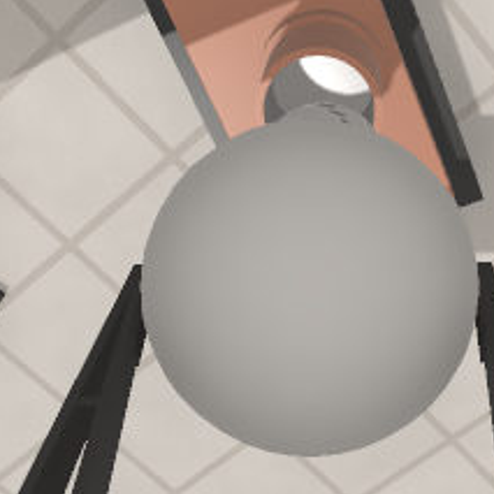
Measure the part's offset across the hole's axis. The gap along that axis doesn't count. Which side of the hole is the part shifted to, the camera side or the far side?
The camera side, 1.1 mm.
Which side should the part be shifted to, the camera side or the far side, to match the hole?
The far side, 1.1 mm.
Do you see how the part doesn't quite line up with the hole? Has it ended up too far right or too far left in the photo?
It's ended up too far right.
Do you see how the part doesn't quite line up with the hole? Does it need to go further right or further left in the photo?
It needs to go further left.
